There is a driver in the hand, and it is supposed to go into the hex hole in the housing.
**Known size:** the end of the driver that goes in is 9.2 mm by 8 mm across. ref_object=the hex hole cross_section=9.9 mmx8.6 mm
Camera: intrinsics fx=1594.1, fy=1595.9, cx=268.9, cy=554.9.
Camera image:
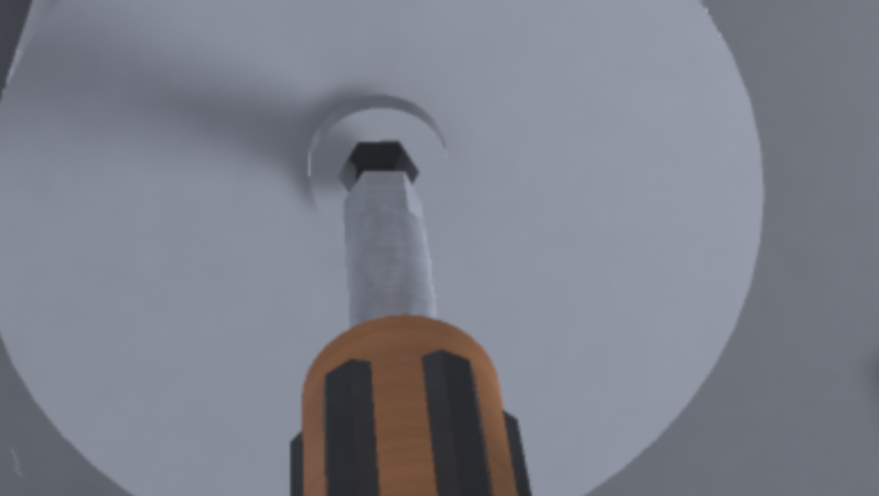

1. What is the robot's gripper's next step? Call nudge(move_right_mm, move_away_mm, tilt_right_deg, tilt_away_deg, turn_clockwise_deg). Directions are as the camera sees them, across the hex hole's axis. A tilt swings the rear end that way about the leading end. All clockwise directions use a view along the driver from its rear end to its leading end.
nudge(-0.1, 0.0, 0, 0, -3)
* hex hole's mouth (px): (378, 174)
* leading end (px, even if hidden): (382, 200)
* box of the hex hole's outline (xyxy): [339, 140, 417, 207]
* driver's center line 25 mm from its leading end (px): (392, 312)
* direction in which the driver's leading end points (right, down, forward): [0.01, -0.64, 0.77]
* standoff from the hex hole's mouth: 7 mm
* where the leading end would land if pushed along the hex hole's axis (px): (379, 174)
